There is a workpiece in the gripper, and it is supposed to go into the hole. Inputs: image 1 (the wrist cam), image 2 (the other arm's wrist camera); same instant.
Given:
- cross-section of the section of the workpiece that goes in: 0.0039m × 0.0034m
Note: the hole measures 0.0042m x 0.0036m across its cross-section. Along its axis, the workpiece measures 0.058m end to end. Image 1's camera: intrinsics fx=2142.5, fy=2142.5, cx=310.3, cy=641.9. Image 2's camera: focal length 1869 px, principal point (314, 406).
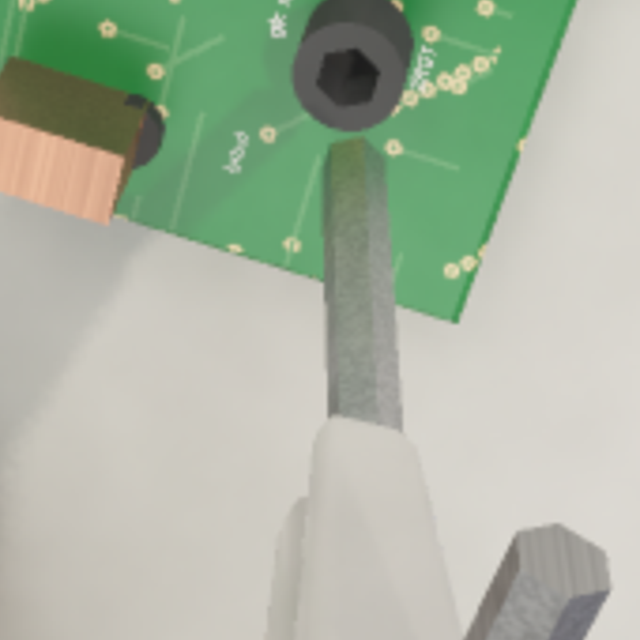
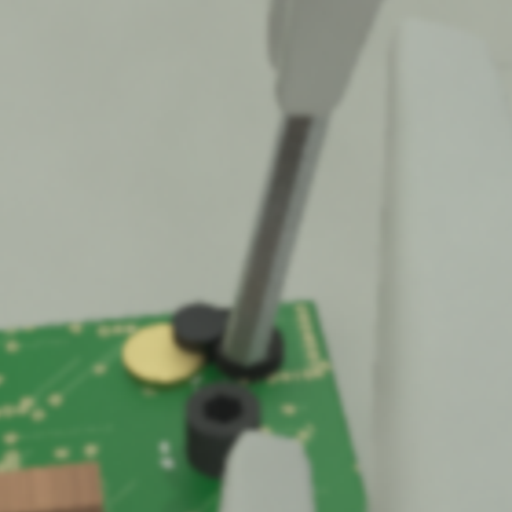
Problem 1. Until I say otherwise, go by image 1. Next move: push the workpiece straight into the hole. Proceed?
No. Swing the workpiece's rear end 9.8° left and 4.7° towards the camera, pivoting on its tip. Move the workpiece 2 mm left and 1 mm towards the camera. Then guide it straight in.
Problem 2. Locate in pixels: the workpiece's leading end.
(352, 161)
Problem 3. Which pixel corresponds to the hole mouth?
(348, 78)
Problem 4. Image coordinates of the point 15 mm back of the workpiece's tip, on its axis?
(359, 310)
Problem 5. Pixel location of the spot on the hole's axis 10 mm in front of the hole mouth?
(327, 146)
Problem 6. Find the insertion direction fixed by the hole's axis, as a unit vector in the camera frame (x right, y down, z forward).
[0.13, -0.60, 0.79]
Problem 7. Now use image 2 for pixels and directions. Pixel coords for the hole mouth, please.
(222, 409)
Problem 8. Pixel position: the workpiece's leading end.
(243, 351)
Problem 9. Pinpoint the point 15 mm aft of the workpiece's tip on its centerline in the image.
(276, 225)
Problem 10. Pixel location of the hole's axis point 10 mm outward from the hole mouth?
(222, 327)
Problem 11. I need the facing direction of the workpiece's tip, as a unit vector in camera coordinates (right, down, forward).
[-0.21, 0.67, 0.71]
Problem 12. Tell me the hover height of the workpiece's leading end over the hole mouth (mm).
8
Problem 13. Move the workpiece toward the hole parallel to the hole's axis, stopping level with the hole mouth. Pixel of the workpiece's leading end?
(243, 417)
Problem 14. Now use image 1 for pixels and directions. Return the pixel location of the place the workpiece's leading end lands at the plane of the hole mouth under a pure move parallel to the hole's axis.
(368, 105)
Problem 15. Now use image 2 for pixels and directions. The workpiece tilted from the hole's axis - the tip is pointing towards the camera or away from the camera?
away
